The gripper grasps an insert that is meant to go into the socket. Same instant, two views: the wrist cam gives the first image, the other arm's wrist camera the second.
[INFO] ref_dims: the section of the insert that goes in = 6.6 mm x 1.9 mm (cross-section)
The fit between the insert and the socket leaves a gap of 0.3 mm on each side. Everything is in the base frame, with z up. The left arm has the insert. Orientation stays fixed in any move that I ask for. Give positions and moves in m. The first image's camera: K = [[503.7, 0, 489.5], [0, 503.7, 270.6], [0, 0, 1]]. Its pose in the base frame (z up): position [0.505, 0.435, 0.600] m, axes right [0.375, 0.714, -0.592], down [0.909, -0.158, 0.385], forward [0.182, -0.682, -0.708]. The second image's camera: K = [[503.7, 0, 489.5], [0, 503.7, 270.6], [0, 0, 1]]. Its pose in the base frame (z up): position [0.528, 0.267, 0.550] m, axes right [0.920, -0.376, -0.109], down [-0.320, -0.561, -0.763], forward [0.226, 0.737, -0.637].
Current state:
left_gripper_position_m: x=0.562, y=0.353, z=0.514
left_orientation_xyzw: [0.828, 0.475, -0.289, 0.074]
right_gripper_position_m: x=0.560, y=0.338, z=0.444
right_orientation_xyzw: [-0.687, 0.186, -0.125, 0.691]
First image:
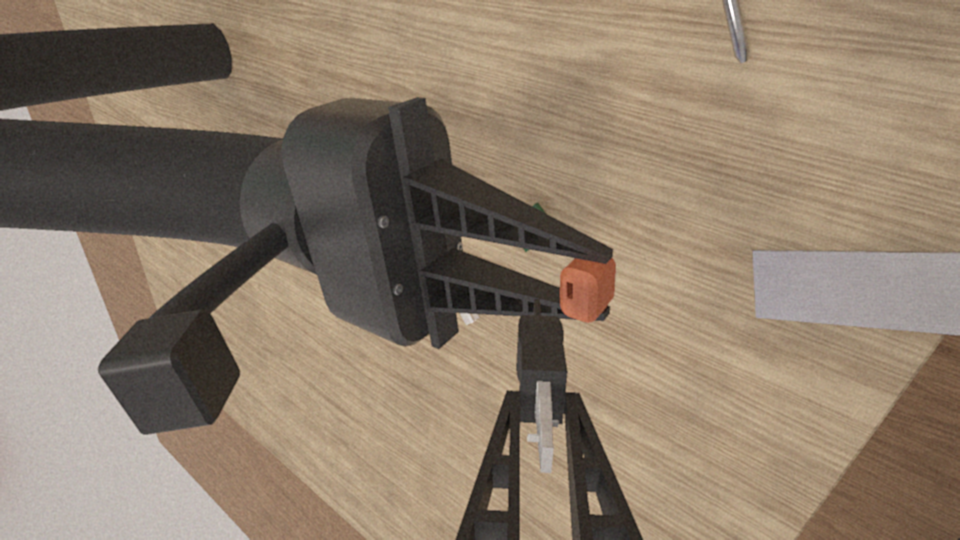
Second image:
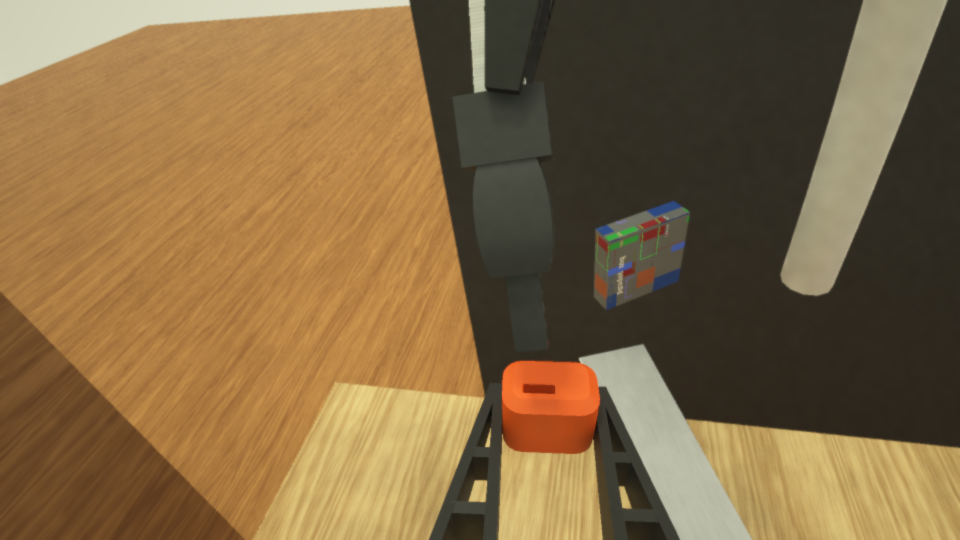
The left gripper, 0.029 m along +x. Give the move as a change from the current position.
x=0.029, y=0.000, z=0.000
